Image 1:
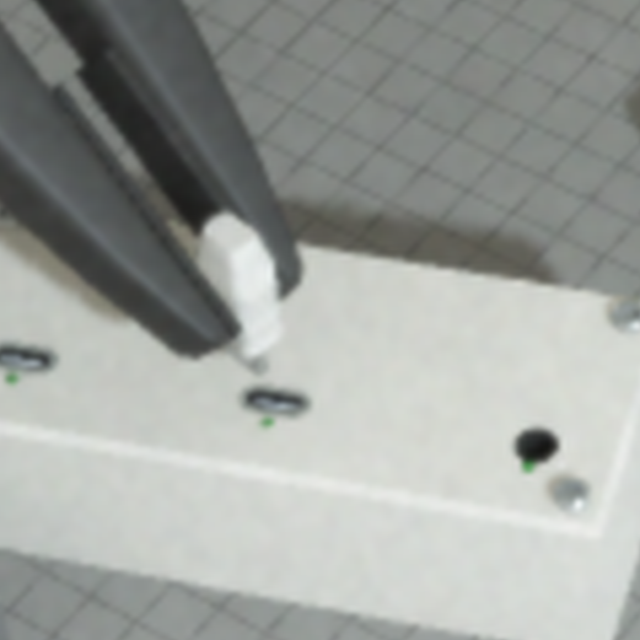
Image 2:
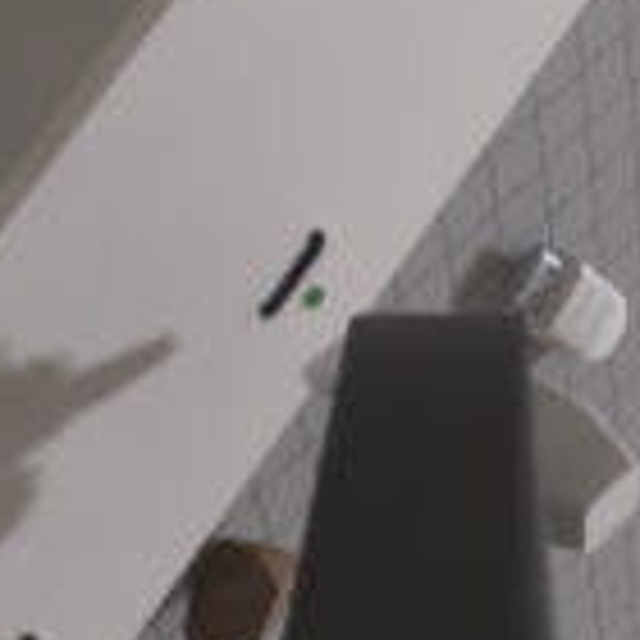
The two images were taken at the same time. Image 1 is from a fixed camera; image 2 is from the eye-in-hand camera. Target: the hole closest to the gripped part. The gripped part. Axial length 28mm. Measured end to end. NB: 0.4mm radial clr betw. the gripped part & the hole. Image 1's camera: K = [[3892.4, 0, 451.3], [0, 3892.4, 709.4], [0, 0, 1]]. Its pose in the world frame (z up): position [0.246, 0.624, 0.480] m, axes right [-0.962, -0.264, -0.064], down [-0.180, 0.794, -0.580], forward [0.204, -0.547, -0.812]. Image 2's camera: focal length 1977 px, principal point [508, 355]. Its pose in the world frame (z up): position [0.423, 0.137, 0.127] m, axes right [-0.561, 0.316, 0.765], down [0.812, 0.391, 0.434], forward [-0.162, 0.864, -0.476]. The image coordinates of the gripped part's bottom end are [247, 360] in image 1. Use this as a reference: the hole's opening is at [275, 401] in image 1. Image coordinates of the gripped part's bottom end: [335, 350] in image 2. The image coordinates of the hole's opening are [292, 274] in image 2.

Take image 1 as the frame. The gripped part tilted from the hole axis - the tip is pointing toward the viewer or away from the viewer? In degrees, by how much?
Away, 0.4°
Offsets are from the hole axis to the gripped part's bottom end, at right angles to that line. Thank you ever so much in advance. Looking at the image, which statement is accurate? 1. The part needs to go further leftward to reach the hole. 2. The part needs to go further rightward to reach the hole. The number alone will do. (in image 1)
2
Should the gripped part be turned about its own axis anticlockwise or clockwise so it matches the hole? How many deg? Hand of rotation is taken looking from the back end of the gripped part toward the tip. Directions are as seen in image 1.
Anticlockwise, 29.1°
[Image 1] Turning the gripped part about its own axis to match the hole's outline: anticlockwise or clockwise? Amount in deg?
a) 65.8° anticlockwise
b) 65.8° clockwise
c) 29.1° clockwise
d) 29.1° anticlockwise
d
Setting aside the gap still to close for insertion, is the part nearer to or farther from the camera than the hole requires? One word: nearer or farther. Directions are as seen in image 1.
farther
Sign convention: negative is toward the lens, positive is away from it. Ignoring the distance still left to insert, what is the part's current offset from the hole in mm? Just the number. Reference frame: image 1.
1.8
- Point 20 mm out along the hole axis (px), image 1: [261, 313]
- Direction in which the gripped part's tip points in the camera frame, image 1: [0.05, 0.58, 0.82]
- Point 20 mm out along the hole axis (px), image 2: [472, 378]
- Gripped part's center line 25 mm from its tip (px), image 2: [577, 488]
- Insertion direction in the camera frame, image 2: [-0.77, -0.43, 0.48]
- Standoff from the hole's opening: 8.2 mm
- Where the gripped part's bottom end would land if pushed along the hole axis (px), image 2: [264, 308]
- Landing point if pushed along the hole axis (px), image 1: [252, 395]
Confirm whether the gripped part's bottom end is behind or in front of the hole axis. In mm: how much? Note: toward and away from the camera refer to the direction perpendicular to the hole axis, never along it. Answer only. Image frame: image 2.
In front, 0.9 mm
